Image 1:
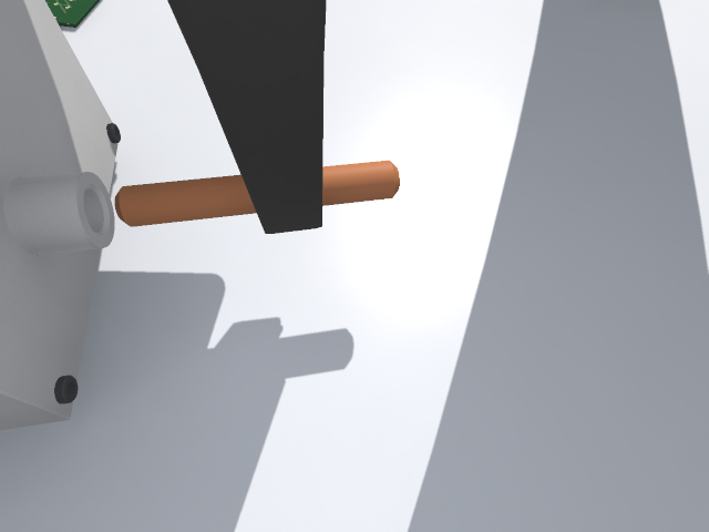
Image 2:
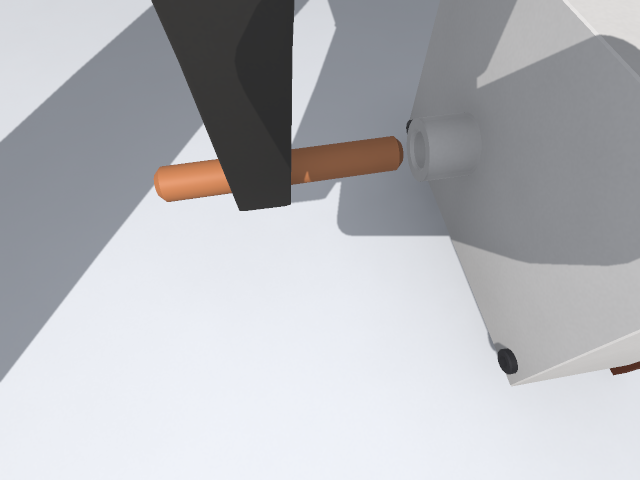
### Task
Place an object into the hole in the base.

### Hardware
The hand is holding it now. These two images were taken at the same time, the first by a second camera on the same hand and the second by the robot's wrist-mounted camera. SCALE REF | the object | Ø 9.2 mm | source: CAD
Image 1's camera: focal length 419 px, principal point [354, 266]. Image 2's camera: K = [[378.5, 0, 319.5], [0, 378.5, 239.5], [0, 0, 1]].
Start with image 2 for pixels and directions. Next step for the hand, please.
It's lined up and straight, so guide it straight in.
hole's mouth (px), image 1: [97, 210]
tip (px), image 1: [120, 207]
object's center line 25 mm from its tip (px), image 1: [233, 195]
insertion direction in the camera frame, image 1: [-0.99, 0.12, -0.12]
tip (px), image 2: [399, 152]
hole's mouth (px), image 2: [417, 150]
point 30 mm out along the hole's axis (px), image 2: [309, 164]
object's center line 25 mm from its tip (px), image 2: [309, 164]
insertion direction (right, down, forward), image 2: [0.99, -0.14, 0.08]
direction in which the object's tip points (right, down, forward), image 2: [0.98, -0.15, 0.09]
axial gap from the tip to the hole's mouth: 5.0 mm
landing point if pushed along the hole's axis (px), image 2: [417, 150]
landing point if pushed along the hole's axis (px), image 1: [97, 209]
